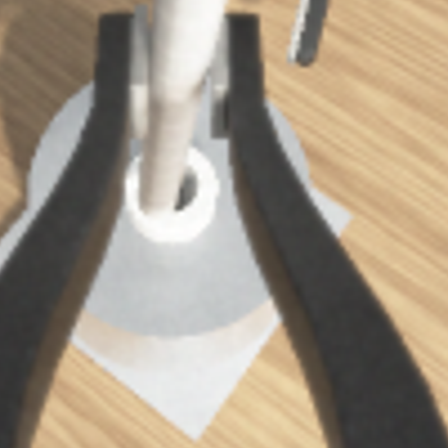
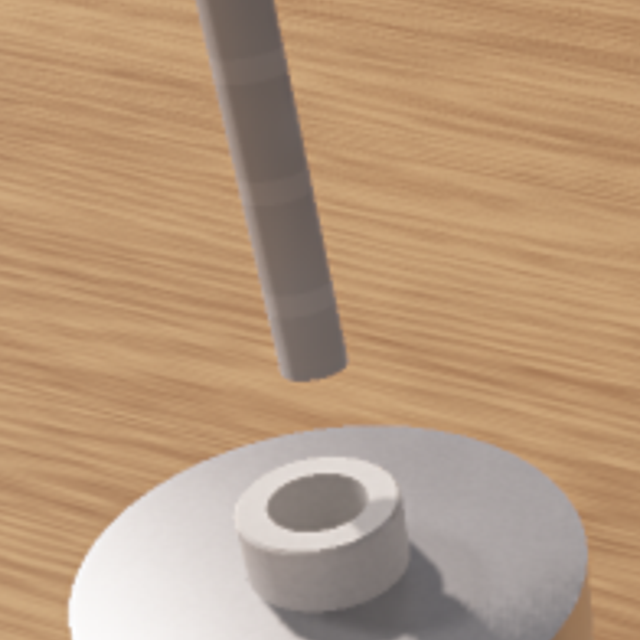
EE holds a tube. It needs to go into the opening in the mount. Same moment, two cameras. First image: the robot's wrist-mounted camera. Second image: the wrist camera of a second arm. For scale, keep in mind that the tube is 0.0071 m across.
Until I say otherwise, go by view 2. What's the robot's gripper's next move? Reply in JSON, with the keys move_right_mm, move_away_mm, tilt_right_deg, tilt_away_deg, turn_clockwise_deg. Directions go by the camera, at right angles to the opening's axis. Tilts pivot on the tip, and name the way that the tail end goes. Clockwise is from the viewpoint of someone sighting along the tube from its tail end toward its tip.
{"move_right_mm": -2.2, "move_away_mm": -6.7, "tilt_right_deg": 2, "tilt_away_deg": -8, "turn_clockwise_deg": 0}
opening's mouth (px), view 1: (170, 185)
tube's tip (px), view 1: (156, 198)
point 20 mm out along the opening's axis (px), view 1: (171, 149)
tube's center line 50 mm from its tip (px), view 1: (165, 142)
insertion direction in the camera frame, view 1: [-0.02, 0.52, 0.86]
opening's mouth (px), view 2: (317, 502)
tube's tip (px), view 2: (314, 367)
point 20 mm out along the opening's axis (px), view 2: (285, 334)
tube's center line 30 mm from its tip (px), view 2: (250, 73)
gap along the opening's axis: 12 mm
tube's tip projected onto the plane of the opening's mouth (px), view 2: (332, 464)
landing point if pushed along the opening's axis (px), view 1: (156, 218)
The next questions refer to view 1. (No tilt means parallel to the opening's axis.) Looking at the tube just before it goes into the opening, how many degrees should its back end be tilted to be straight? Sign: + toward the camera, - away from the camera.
-8.3°
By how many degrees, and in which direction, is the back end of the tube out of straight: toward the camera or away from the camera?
8.3°, toward the camera
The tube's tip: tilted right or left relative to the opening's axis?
left
